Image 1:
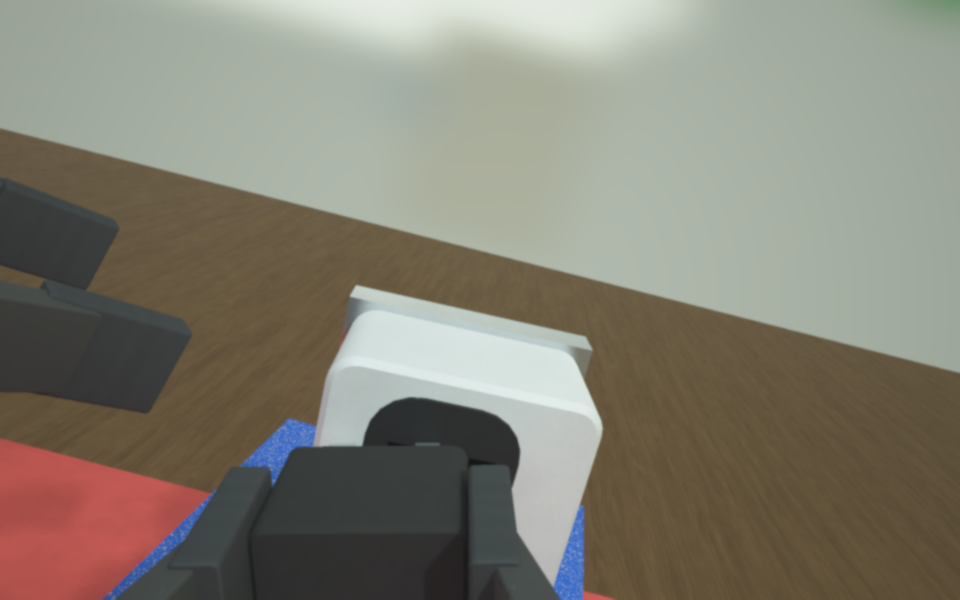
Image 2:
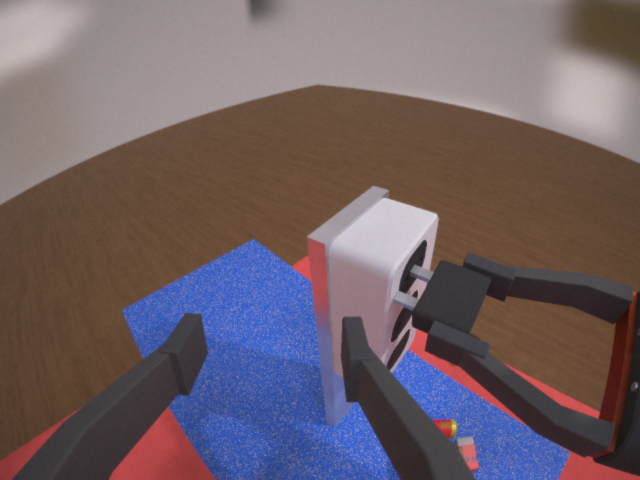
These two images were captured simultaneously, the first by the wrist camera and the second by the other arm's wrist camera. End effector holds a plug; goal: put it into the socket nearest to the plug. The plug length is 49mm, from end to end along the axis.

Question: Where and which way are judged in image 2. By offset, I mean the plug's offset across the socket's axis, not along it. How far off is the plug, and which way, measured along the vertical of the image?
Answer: 9.8 mm toward the bottom

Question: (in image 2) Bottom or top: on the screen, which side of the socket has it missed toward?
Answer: bottom

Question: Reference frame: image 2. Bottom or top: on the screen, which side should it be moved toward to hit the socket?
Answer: top

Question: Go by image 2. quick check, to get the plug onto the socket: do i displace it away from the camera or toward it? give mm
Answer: away from the camera, 10.8 mm

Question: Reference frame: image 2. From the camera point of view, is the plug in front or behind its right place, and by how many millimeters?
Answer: In front, 10.8 mm
